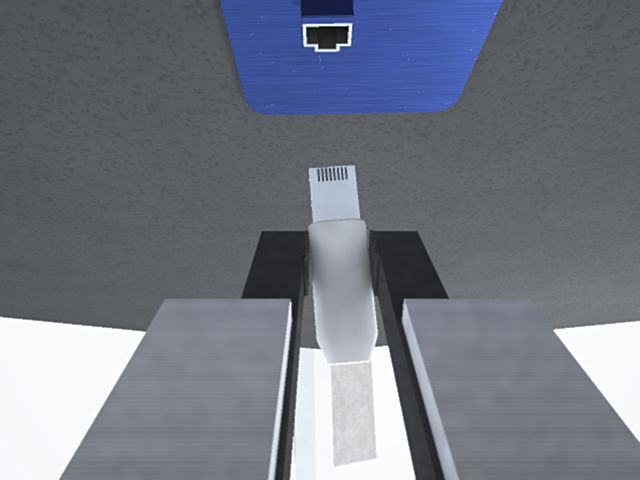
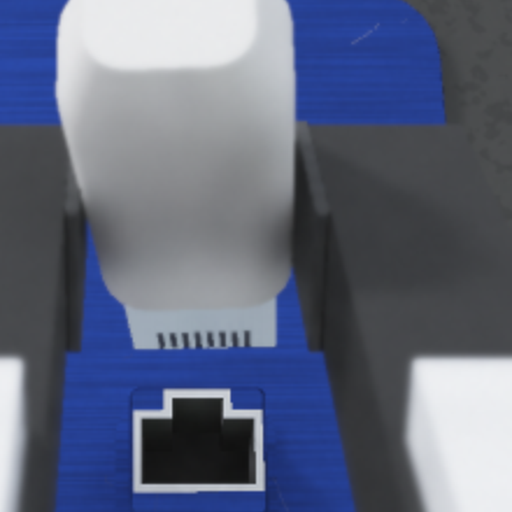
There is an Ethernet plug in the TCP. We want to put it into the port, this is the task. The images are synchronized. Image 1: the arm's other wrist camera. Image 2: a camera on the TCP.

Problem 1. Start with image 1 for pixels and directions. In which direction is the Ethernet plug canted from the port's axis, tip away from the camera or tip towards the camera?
towards
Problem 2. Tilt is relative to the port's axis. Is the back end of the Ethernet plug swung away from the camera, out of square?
Yes
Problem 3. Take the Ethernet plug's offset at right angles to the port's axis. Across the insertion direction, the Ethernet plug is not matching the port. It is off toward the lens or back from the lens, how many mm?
Back from the lens, 1.3 mm.
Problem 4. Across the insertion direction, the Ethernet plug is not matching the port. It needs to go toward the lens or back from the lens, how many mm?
Toward the lens, 1.3 mm.
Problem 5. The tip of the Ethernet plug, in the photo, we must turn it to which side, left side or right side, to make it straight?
right
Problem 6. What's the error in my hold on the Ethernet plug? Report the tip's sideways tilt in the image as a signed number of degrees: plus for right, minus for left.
-3°
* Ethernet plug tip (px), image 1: [331, 171]
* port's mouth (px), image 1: [327, 35]
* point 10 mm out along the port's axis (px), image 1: [328, 64]
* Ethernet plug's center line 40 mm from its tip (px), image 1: [345, 326]
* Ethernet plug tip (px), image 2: [204, 311]
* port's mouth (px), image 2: [198, 450]
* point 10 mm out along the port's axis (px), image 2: [199, 426]
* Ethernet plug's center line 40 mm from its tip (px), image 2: [177, 77]
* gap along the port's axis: 42.7 mm
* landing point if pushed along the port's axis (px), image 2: [198, 438]
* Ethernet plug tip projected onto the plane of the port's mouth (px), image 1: [327, 38]
